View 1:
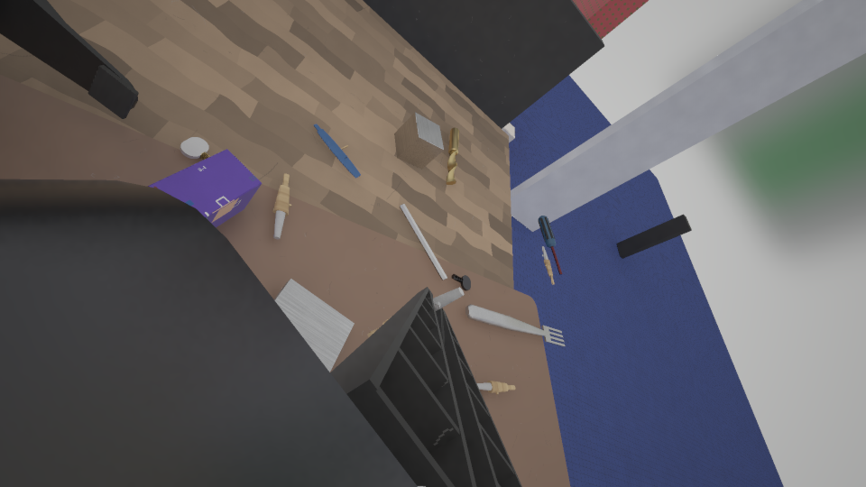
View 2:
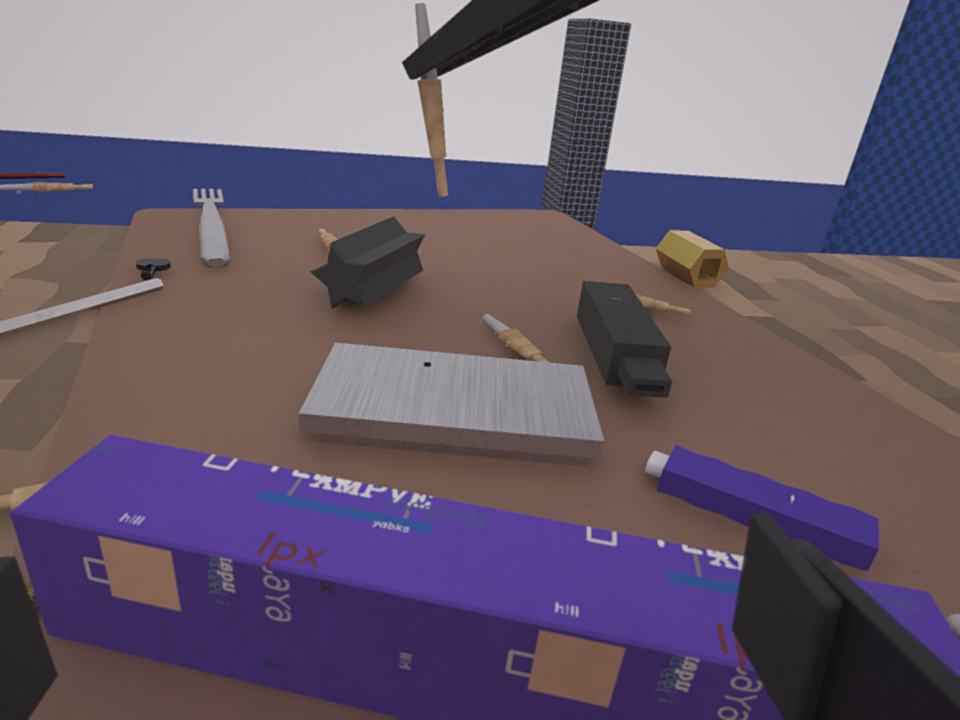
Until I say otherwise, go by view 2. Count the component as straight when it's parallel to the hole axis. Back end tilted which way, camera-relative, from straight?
Away from the camera.
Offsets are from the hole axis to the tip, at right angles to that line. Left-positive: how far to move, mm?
1 mm
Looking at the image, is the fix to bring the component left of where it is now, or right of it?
The fix is to bring it left.
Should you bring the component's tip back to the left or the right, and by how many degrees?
The left, 11°
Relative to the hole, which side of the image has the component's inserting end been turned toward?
Right
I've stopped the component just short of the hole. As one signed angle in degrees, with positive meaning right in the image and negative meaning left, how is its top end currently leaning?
-11°
